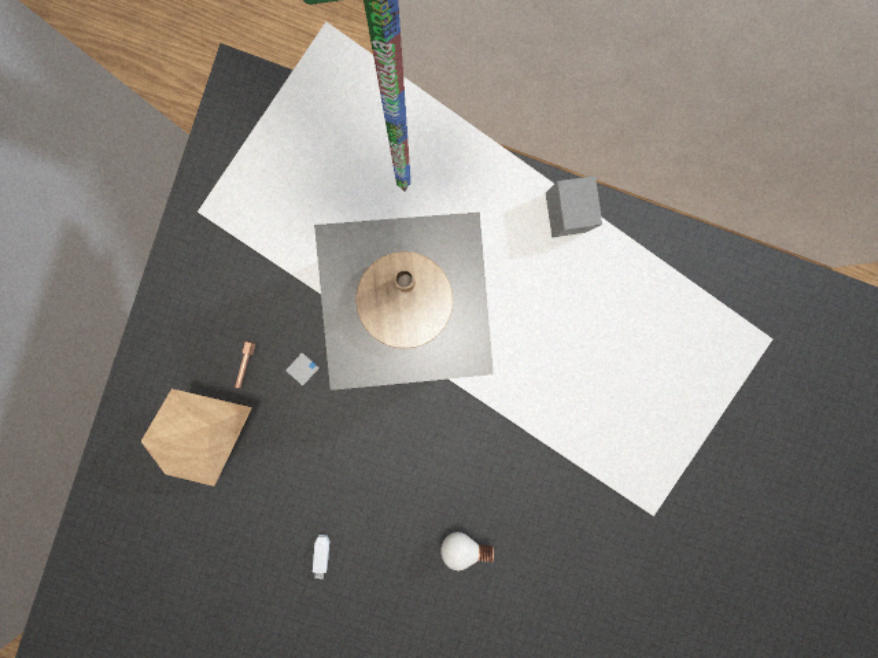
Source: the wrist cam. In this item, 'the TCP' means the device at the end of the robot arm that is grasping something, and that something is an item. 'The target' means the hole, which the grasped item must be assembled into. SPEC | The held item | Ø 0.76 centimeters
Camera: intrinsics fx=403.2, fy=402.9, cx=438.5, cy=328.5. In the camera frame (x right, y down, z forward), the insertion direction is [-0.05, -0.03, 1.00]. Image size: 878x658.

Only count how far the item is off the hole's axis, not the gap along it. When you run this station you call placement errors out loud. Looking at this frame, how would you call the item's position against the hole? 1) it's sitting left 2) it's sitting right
2
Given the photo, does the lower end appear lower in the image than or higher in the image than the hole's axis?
Higher
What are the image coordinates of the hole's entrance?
(404, 278)
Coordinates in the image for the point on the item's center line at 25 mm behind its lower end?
(402, 173)
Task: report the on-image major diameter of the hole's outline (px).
17
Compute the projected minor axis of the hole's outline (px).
17
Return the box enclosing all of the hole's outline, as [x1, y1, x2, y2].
[395, 270, 412, 287]
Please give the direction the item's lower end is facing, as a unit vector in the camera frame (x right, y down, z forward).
[-0.05, -0.03, 1.00]
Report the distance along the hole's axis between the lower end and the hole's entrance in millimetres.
Unclear from nearly end-on: roughly 25 to 50 mm. A look from the side would help.
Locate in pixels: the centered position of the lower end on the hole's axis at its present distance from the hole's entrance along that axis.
(401, 272)
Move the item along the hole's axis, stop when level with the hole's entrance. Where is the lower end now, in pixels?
(406, 209)
